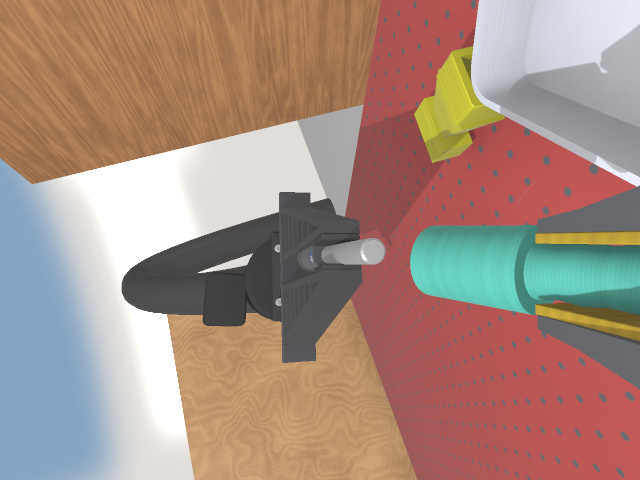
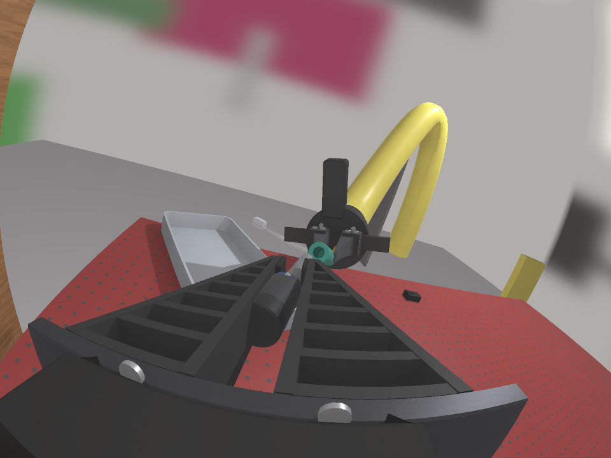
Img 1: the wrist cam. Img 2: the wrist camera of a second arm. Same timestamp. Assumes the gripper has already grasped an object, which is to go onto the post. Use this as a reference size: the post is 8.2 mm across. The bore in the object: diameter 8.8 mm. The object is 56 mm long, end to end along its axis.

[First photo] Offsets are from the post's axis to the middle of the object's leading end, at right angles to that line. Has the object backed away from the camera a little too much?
Yes
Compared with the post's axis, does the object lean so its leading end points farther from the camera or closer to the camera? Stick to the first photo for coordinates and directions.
closer
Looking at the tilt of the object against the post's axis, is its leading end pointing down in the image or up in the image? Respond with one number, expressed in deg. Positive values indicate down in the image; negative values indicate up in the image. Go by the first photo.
-6
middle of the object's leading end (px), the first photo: [434, 260]
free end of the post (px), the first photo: [374, 251]
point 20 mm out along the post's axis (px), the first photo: [402, 248]
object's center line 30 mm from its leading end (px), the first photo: [582, 274]
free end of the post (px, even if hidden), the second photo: [306, 259]
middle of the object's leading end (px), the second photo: [318, 252]
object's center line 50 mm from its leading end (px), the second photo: [329, 259]
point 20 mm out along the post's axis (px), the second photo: [312, 252]
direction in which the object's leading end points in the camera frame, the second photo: [-0.22, -0.24, -0.95]
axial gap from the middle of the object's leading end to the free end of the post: 32 mm
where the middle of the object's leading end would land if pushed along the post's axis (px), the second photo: [311, 263]
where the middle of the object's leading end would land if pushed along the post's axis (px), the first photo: [380, 261]
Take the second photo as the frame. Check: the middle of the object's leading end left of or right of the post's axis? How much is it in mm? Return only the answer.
right, 3 mm
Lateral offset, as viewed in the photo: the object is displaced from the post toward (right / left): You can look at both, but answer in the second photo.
Right
